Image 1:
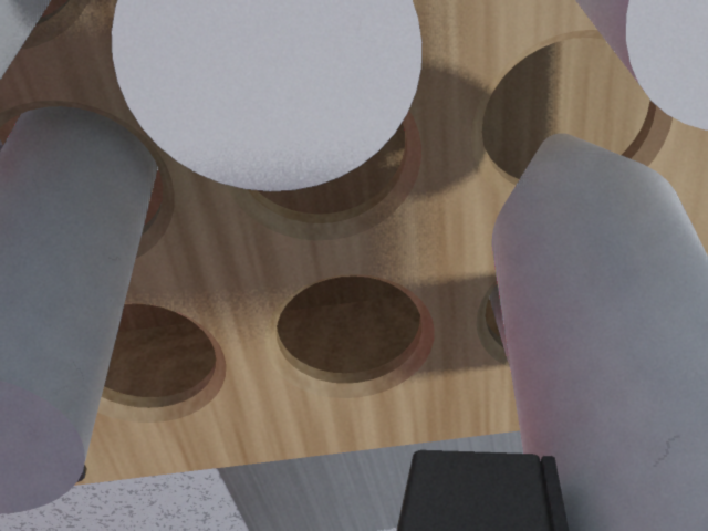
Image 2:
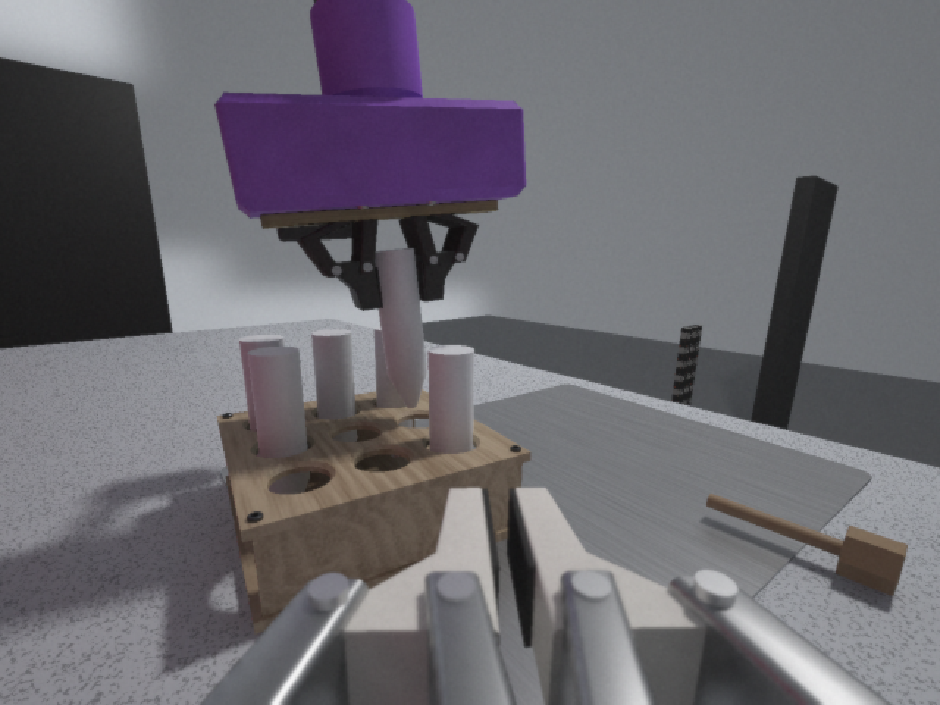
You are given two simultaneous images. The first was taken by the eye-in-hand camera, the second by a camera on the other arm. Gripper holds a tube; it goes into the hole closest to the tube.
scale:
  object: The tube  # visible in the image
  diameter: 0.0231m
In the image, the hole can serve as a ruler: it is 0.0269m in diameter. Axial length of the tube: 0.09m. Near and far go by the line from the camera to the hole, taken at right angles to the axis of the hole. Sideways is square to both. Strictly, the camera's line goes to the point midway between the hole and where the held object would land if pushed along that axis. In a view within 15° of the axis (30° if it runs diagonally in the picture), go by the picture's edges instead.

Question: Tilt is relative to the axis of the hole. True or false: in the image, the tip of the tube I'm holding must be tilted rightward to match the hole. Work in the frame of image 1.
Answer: False
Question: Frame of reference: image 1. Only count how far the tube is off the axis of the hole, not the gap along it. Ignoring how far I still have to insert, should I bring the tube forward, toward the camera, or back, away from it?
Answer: I should bring it back.
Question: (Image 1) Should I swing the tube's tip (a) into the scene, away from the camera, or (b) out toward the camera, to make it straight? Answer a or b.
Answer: b
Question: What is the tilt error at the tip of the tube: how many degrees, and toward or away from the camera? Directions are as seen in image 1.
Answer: 3° away from the camera
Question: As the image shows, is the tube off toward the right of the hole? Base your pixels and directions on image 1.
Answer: No
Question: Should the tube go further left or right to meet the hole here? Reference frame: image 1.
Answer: right
